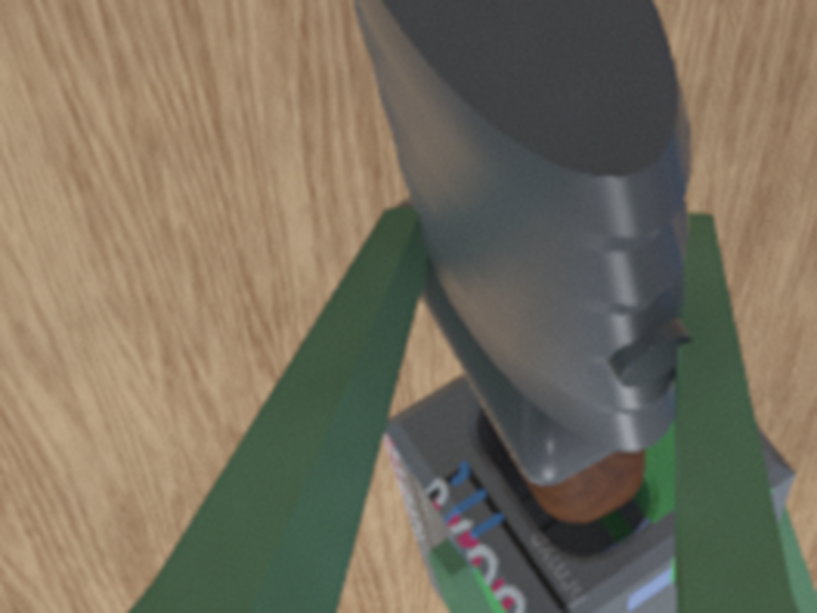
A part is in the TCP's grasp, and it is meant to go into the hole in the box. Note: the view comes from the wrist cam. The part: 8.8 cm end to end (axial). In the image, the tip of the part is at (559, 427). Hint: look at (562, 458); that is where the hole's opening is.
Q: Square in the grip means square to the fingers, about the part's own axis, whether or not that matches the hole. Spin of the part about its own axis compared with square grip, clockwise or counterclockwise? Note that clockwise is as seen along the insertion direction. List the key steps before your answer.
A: Across its leading end, its midline runs from (512, 453) to (606, 401)
Square in the fingers, that would run from (505, 426) to (613, 428)
So it's rolled about 32° counterclockwise
=> Counterclockwise

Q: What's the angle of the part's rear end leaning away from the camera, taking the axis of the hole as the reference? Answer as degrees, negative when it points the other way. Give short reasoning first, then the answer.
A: If it were straight, the part would be seen about 22° from end-on
It's seen about 21° from end-on
Its rear end leans 22 - 21 = 1° closer to the camera, so its leading end points farther from the camera
=> -1

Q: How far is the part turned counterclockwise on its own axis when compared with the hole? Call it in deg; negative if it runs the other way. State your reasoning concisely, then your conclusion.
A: Across its leading end, its midline runs from (512, 453) to (606, 401)
Matched to the hole, that would run from (514, 457) to (604, 398)
So it's rolled about 5° clockwise
=> -5
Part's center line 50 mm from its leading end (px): (531, 226)
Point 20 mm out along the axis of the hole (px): (559, 395)
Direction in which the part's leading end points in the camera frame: [0.01, 0.44, 0.90]
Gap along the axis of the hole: 10.7 mm
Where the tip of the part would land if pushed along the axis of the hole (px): (561, 460)
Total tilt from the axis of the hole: 2°
